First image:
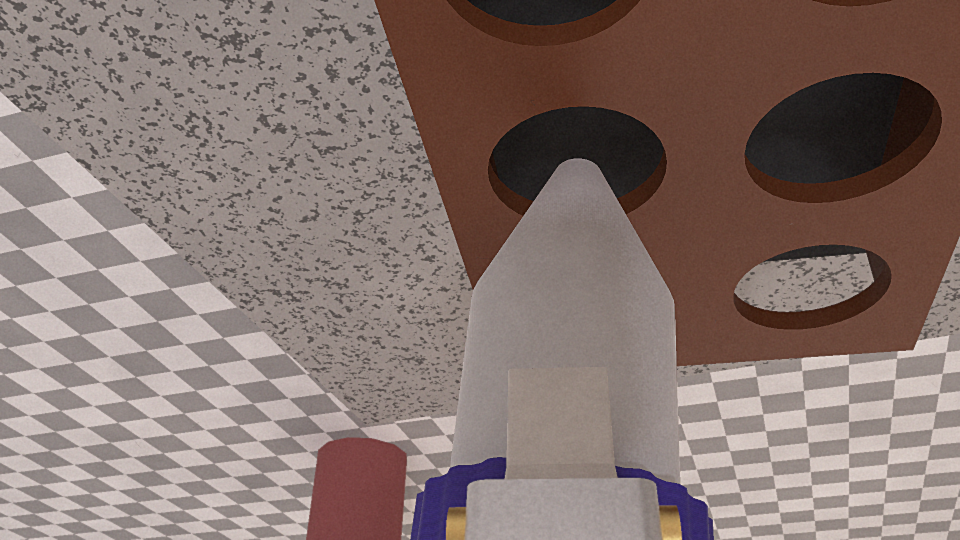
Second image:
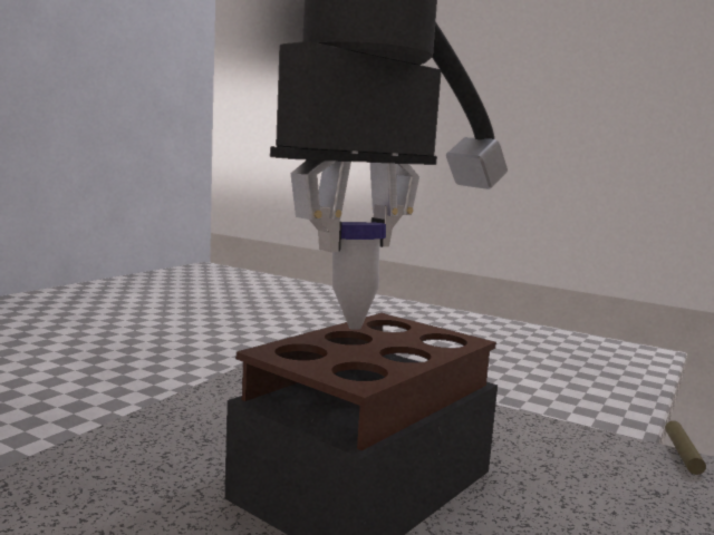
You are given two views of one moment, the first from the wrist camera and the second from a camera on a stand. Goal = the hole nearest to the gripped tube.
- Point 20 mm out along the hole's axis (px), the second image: [350, 305]
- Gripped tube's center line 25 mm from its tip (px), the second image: [355, 287]
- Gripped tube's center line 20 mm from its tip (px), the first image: [573, 277]
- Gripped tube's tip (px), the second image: [355, 328]
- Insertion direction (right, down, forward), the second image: [-0.06, 0.98, 0.18]
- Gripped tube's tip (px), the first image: [578, 173]
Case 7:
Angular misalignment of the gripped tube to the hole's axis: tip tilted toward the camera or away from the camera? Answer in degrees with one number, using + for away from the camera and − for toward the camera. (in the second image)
-3.4
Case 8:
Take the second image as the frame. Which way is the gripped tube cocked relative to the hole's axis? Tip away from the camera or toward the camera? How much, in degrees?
3.4° toward
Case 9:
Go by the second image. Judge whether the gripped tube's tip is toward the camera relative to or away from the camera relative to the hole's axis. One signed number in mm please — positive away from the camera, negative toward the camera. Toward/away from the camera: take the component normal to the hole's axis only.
4
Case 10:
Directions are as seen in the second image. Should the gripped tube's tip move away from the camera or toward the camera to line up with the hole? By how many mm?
4 mm toward
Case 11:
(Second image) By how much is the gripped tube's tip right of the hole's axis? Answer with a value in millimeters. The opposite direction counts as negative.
4
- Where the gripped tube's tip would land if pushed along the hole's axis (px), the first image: [576, 149]
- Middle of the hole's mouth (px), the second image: [348, 337]
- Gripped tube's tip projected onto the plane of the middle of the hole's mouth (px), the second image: [354, 336]
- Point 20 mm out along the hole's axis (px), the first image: [581, 269]
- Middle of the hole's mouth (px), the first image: [576, 171]
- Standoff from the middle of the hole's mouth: 5 mm
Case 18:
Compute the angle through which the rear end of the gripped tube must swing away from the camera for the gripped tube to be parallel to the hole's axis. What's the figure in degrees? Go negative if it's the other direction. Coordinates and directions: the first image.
0.6
